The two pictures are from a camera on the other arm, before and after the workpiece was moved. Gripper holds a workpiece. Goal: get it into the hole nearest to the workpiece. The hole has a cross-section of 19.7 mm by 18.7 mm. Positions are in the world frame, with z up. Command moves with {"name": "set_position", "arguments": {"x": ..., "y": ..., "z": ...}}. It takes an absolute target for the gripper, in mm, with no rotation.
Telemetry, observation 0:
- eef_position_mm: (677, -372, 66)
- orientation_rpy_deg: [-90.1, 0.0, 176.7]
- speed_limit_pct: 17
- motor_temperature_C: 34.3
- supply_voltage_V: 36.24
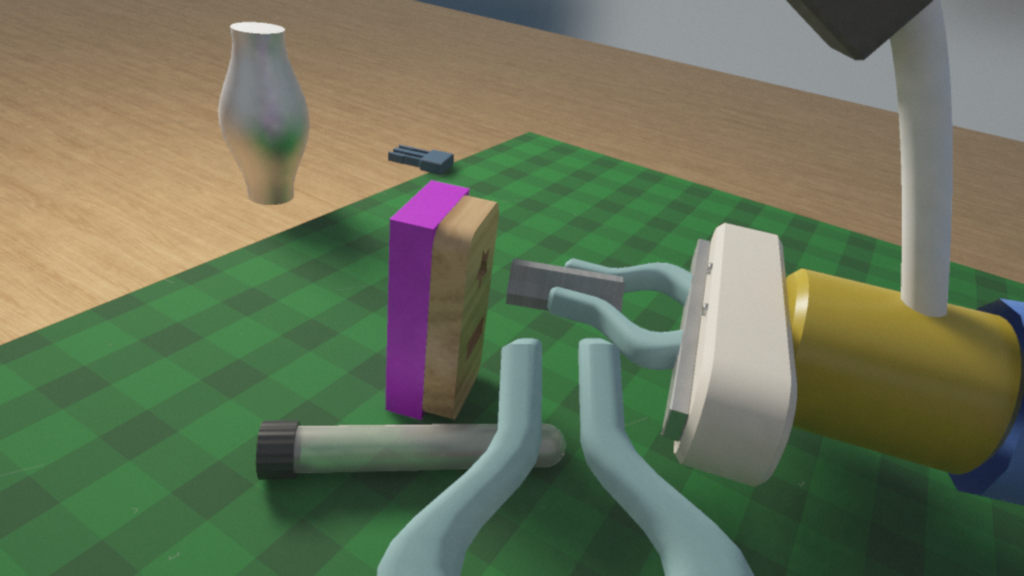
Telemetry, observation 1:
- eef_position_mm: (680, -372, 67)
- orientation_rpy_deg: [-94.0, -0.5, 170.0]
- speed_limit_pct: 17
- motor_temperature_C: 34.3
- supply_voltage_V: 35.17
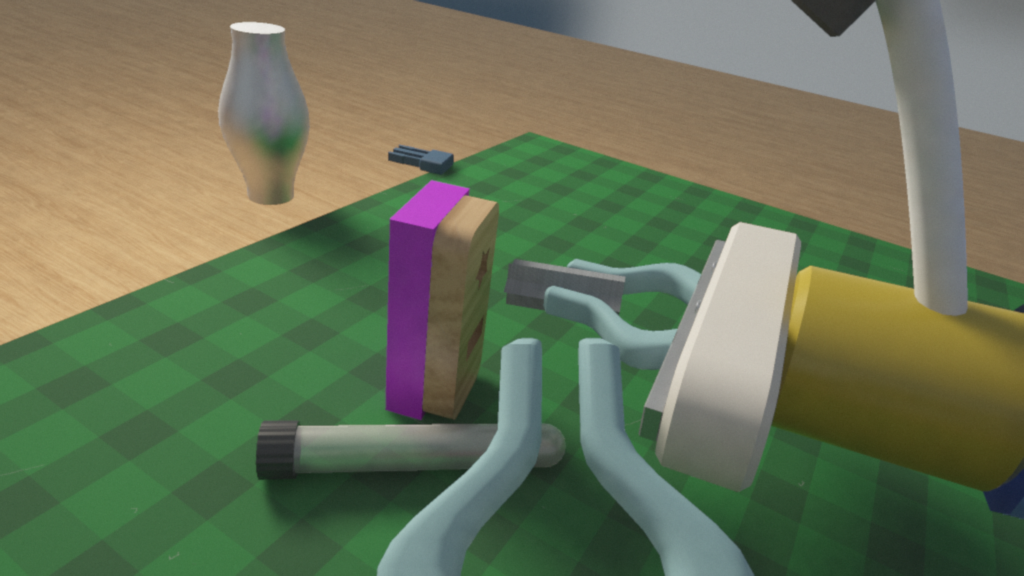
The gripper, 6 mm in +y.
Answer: {"name": "set_position", "arguments": {"x": 680, "y": -366, "z": 67}}
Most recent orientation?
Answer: [-94.0, -0.5, 170.0]
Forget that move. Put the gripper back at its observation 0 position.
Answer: {"name": "set_position", "arguments": {"x": 677, "y": -372, "z": 66}}
